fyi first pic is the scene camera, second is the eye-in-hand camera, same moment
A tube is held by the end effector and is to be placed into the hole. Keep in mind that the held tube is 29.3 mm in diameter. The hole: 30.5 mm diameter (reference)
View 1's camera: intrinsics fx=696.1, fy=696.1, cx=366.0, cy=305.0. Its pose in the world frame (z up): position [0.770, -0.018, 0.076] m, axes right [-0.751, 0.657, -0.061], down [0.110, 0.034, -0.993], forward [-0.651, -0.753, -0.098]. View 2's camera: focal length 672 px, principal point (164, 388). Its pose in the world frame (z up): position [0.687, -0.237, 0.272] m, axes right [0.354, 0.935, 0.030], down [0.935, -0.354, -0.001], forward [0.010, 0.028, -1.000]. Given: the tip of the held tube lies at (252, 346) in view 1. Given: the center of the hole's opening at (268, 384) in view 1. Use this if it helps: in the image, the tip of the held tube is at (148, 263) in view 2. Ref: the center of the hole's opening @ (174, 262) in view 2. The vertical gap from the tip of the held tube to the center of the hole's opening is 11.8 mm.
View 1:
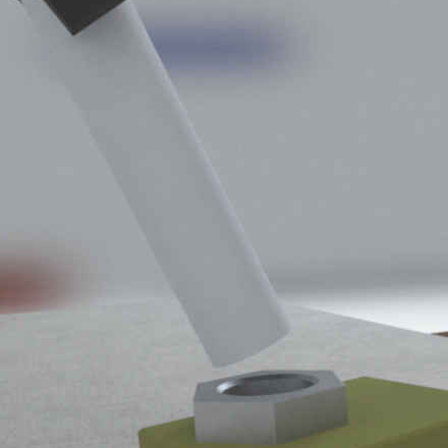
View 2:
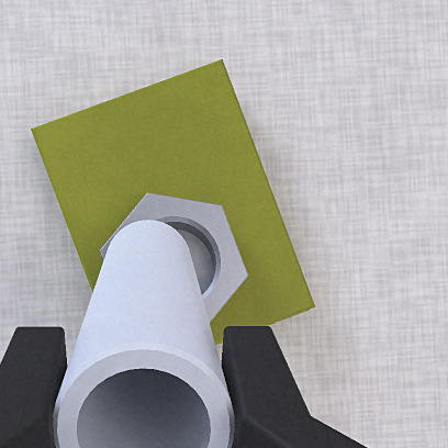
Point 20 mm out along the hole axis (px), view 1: (263, 323)
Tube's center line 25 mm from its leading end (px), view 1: (218, 279)
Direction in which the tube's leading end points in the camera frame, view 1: [0.41, 0.89, 0.21]
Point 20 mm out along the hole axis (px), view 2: (177, 251)
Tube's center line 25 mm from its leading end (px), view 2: (148, 280)
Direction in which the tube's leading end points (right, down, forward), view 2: [-0.02, -0.37, 0.93]
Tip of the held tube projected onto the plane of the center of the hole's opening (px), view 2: (148, 269)
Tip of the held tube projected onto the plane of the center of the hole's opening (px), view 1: (255, 380)
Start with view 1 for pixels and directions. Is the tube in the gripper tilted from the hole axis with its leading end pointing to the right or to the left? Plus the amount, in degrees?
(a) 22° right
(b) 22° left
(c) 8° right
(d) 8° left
a
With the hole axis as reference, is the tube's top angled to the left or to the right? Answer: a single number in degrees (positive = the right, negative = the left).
-22
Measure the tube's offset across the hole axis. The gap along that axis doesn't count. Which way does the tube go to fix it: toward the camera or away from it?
Toward the camera, 9 mm.
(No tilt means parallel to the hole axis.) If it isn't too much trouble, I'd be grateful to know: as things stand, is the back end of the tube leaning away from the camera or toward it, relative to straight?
Toward
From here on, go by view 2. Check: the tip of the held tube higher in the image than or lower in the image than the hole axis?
Lower
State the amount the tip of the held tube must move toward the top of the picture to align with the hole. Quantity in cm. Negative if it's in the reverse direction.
+0.2
